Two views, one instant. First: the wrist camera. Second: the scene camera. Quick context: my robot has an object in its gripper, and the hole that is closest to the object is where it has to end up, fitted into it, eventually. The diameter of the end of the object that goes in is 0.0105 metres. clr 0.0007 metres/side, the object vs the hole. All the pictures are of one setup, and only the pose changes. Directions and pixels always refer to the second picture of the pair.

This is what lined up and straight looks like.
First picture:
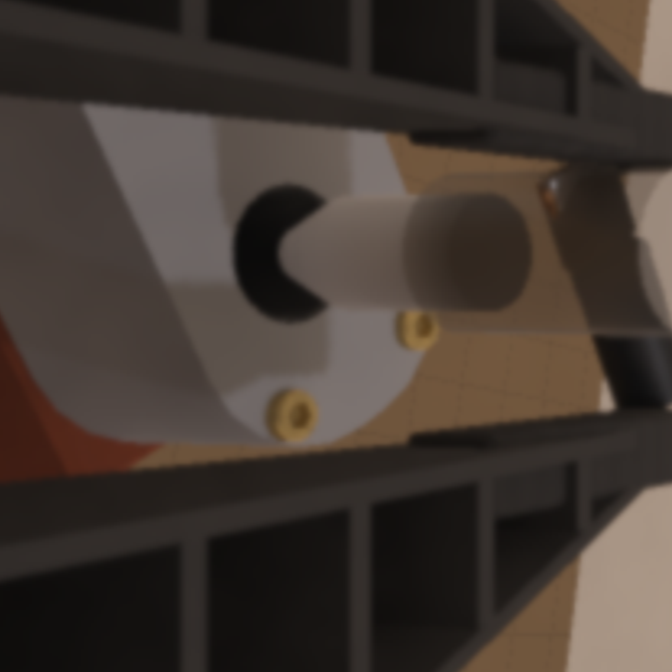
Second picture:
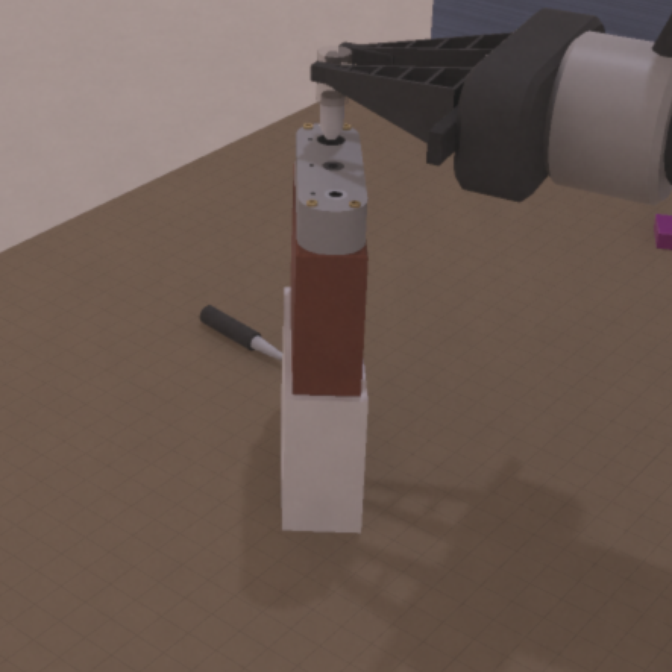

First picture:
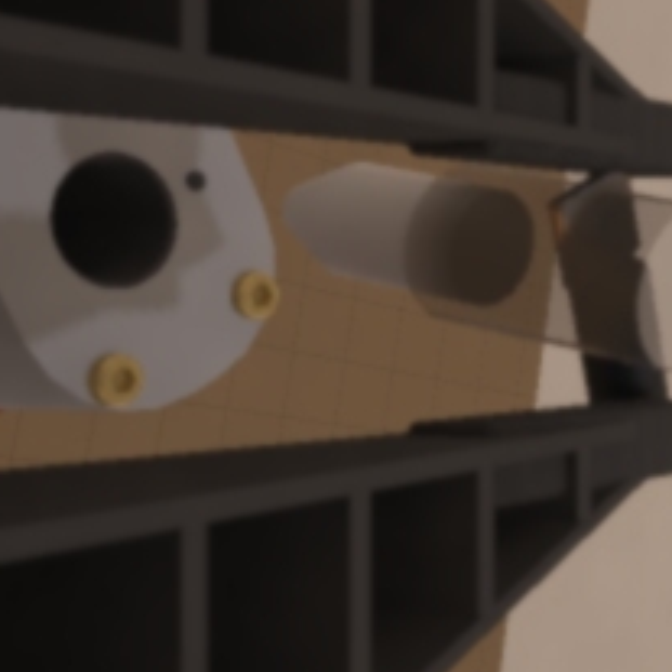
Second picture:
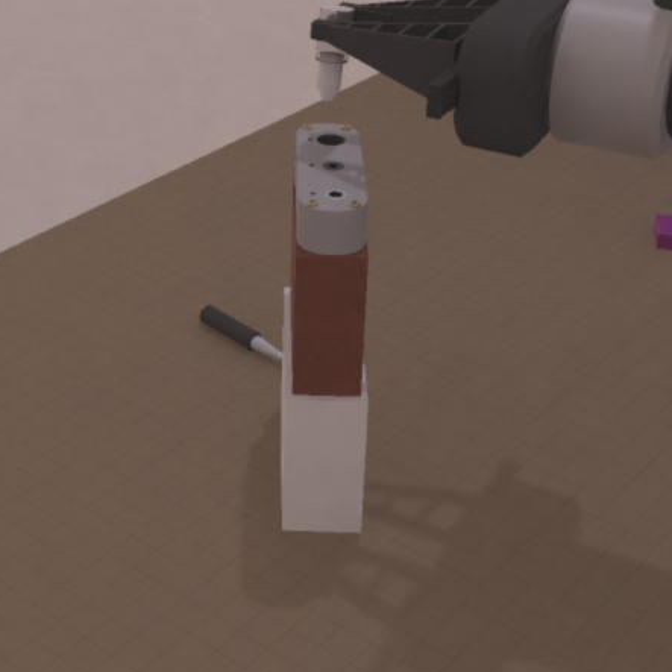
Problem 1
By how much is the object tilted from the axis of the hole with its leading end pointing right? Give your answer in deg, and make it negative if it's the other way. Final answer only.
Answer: -4

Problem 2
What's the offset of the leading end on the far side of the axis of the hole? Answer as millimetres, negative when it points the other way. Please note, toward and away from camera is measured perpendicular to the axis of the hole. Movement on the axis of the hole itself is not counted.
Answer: 0.0
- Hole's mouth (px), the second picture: x=331, y=139
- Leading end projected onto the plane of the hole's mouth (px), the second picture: x=325, y=139
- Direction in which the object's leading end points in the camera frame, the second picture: [-0.08, 0.97, 0.25]

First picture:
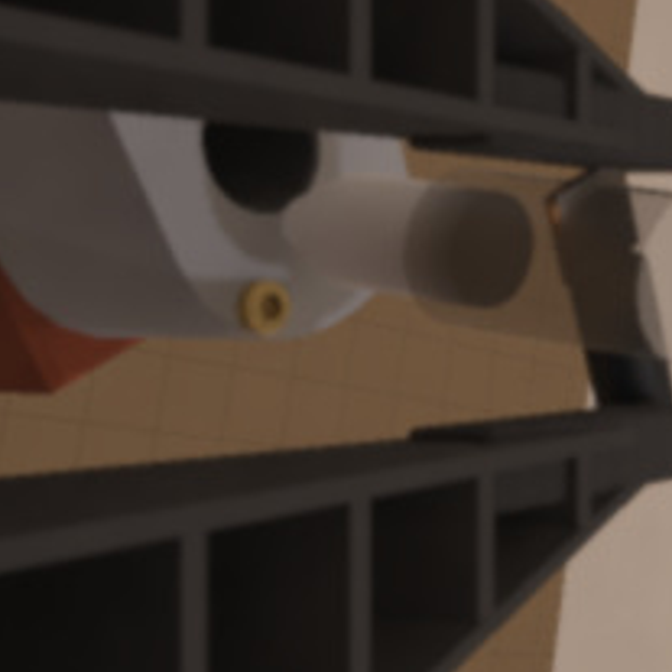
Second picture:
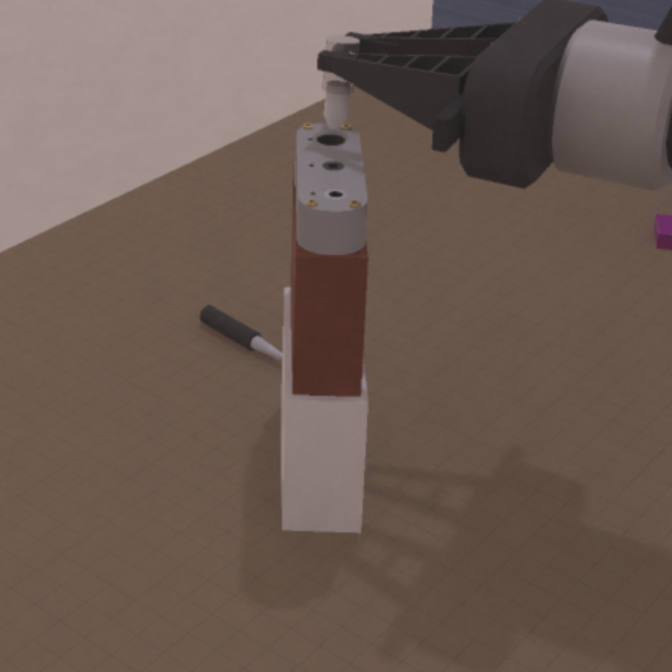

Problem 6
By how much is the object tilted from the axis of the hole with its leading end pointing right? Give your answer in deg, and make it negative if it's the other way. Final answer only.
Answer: -3

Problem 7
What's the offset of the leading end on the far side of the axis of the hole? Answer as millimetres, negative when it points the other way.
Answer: +7.2
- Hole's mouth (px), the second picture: x=331, y=139
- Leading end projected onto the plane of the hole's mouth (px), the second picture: x=334, y=133
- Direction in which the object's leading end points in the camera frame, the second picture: [-0.06, 0.95, 0.29]

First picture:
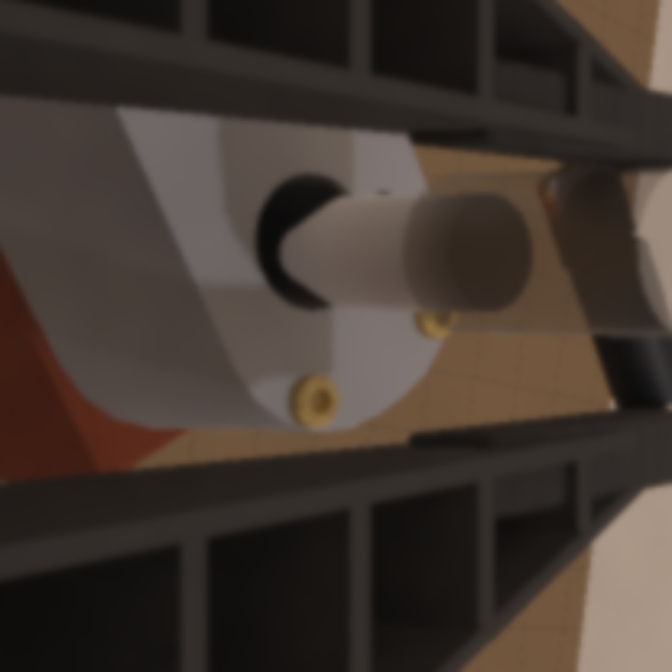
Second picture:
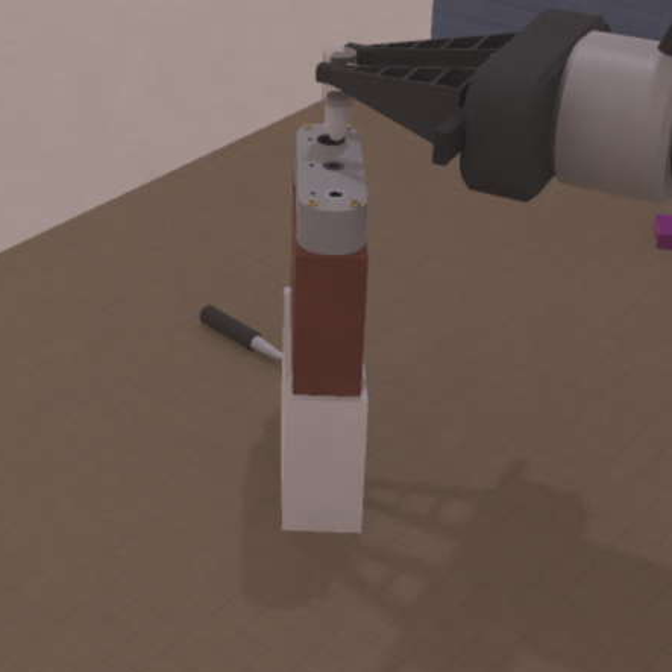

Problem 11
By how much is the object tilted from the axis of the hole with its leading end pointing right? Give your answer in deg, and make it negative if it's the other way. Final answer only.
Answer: 0
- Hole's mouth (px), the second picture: x=331, y=139
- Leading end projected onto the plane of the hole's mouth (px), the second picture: x=336, y=139
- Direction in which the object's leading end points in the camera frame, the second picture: [0.01, 0.92, 0.40]

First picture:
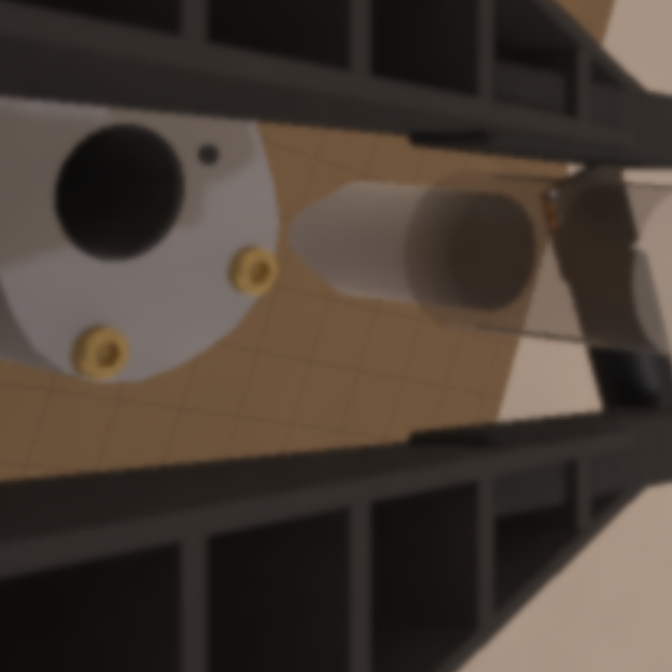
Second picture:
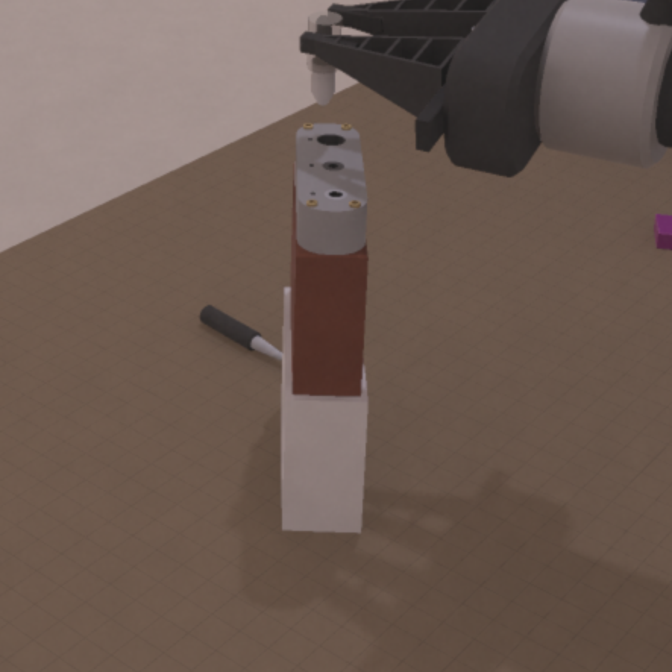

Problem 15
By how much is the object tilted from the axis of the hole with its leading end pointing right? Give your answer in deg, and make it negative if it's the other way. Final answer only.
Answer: 0

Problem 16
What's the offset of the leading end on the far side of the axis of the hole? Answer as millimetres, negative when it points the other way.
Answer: +3.1
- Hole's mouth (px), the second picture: x=331, y=139
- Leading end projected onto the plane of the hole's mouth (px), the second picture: x=321, y=136
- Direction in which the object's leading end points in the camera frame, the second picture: [0.02, 0.88, 0.47]

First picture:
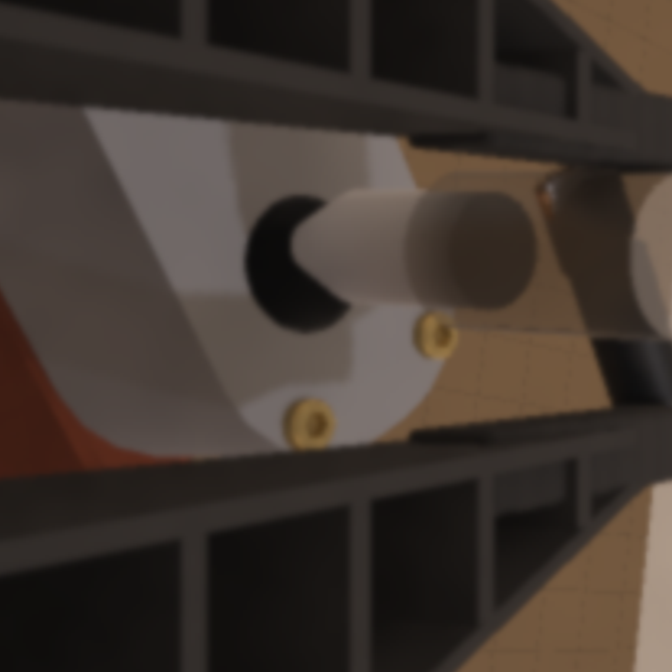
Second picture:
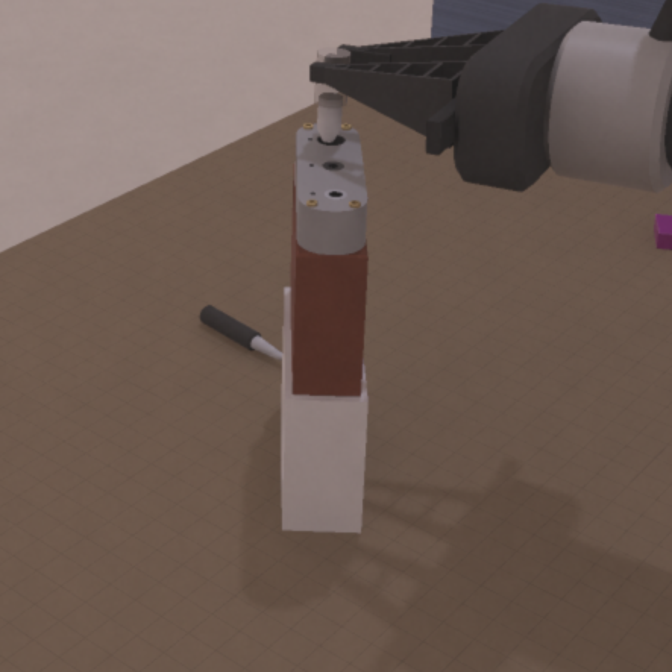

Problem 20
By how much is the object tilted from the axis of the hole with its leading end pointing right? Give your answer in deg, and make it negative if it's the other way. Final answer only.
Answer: -2

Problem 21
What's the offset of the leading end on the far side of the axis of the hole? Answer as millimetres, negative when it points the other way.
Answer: -1.3
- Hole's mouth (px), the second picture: x=331, y=139
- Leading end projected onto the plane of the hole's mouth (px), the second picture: x=328, y=140
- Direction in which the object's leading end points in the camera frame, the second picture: [-0.03, 0.94, 0.35]
